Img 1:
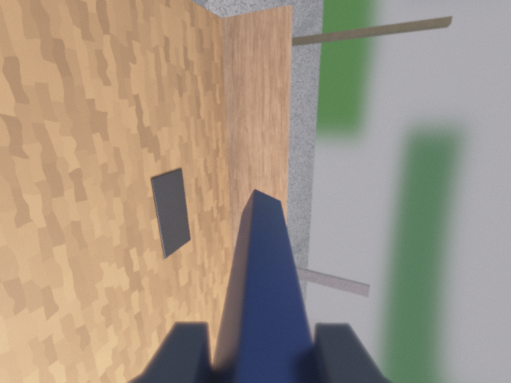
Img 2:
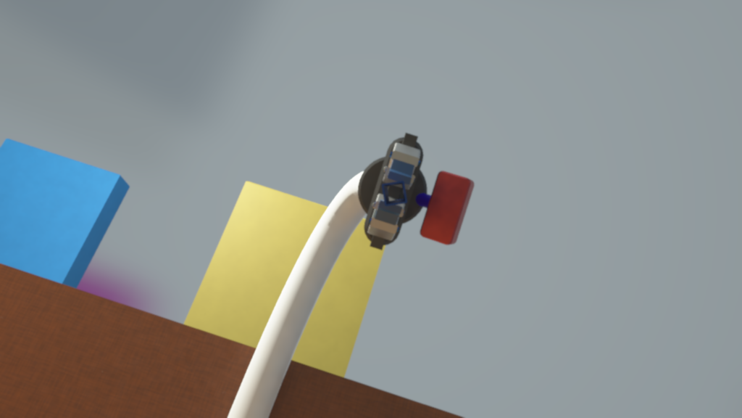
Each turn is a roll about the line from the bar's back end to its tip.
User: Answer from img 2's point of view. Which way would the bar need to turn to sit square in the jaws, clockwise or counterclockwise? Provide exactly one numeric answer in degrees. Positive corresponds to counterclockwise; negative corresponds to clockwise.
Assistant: -26

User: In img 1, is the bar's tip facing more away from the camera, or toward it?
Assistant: away

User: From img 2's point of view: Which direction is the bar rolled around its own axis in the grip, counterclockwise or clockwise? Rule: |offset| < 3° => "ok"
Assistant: counterclockwise

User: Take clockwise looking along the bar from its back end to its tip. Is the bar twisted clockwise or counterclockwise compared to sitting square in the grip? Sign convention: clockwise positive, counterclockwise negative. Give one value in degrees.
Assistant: 26

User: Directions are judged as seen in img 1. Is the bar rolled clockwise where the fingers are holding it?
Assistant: yes
